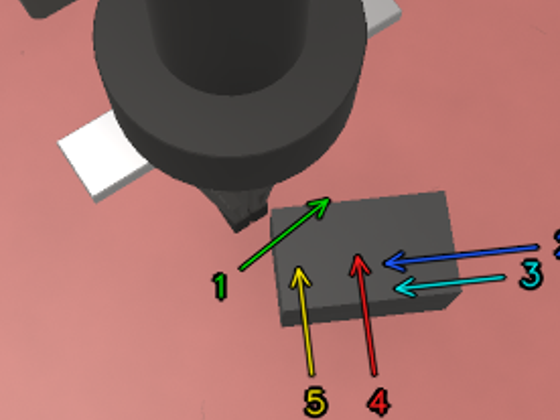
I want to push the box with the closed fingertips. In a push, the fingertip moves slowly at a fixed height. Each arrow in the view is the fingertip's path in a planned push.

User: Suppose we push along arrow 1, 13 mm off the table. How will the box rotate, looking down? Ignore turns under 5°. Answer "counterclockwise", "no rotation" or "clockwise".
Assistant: clockwise
